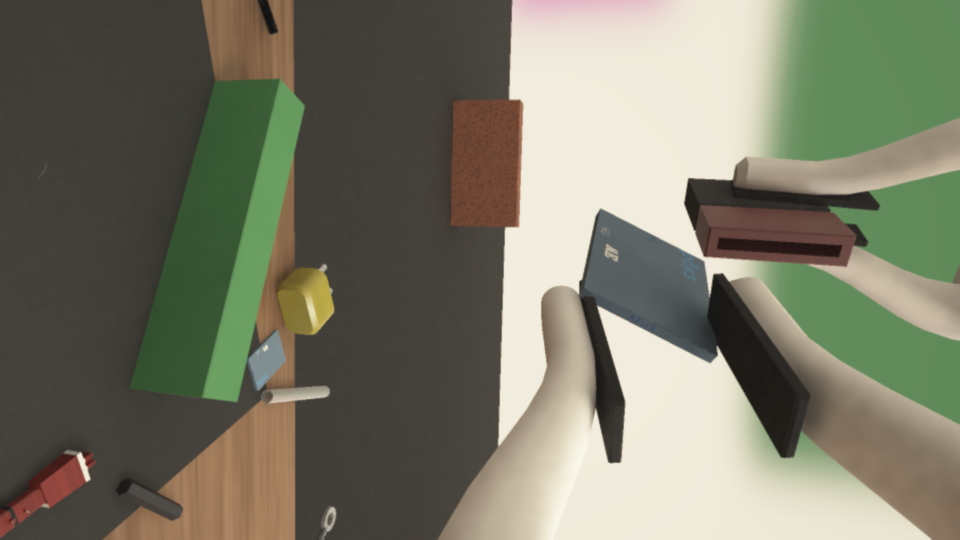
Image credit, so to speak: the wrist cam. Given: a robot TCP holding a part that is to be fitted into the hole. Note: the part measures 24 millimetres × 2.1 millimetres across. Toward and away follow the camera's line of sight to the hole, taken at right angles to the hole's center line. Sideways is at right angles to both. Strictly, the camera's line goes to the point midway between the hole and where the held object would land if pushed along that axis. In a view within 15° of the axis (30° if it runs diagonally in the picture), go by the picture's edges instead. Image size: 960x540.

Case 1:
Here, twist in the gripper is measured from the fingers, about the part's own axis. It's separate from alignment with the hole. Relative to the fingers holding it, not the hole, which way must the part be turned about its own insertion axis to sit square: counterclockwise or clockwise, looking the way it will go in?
Counterclockwise
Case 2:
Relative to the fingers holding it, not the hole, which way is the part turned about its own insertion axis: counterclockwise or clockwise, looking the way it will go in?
Clockwise
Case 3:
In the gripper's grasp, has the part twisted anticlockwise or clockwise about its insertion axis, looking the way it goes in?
Clockwise
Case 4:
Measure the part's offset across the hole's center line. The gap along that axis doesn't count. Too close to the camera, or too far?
Too close.
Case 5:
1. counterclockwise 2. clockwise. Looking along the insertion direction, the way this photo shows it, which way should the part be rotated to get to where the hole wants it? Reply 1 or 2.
1
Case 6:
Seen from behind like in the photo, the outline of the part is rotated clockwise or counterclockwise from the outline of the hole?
clockwise
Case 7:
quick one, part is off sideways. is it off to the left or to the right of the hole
to the left
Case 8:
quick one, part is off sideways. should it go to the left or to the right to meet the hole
to the right
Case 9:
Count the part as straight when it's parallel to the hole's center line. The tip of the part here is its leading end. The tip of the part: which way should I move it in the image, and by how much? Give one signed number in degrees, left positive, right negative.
5°
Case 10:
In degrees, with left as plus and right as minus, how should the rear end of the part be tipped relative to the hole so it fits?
-5°
